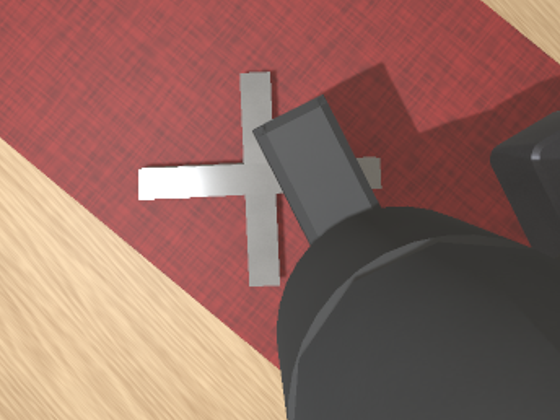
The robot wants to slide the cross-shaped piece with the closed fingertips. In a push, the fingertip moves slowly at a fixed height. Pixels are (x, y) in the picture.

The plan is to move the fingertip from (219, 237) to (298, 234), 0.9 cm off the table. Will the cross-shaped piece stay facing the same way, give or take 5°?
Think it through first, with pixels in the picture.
In the picture, it goes mostly right.
The center of mass is at (259, 177).
The push's line passes below the center of mass.
Pushing right, below the center of mass, turns it counterclockwise.
Answer: No.
